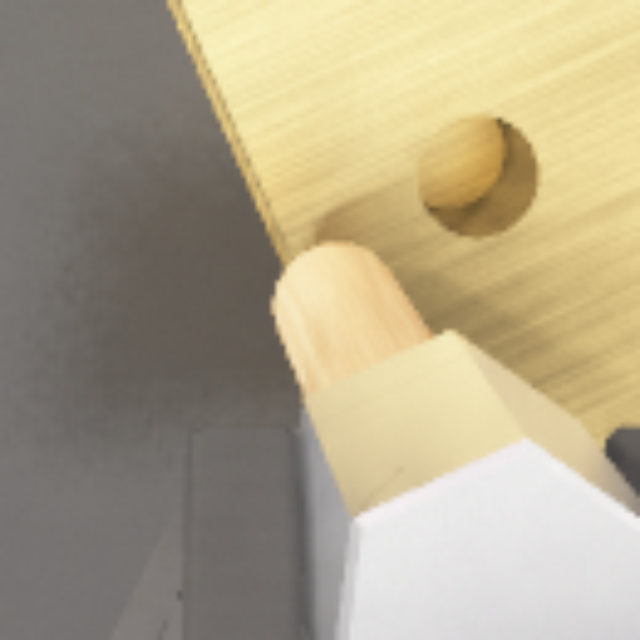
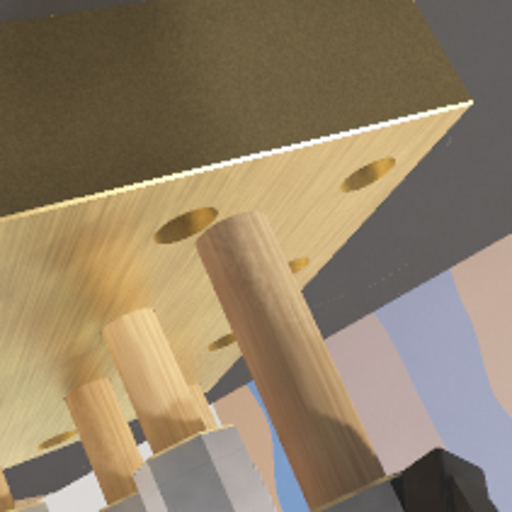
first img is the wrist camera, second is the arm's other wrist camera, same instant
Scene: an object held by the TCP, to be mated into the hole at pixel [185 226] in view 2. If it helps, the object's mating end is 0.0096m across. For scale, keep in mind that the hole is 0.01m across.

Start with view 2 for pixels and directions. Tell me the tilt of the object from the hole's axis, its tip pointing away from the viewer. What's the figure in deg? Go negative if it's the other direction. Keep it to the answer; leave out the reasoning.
2

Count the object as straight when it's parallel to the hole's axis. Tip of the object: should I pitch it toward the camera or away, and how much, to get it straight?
Toward, 2°

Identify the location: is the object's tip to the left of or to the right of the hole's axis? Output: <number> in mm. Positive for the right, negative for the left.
5.1

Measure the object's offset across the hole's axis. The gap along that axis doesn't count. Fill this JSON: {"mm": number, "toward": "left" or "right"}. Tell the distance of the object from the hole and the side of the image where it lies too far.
{"mm": 5.1, "toward": "right"}

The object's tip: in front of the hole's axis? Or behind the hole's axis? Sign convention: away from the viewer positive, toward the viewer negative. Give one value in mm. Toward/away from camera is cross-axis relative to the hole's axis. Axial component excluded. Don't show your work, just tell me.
-14.3

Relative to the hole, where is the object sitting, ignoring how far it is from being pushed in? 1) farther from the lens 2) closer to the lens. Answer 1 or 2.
2
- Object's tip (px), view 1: (336, 304)
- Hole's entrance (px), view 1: (478, 176)
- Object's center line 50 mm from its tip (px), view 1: (488, 597)
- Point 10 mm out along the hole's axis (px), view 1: (508, 201)
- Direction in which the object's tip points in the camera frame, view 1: [-0.11, -0.09, 0.99]
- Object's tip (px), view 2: (230, 231)
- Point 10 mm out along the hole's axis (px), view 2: (214, 287)
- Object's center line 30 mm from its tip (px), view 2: (330, 454)
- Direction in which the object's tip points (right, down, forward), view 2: [-0.40, -0.86, 0.33]
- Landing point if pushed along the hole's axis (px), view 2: (203, 175)
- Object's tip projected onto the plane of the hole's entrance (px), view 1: (320, 278)
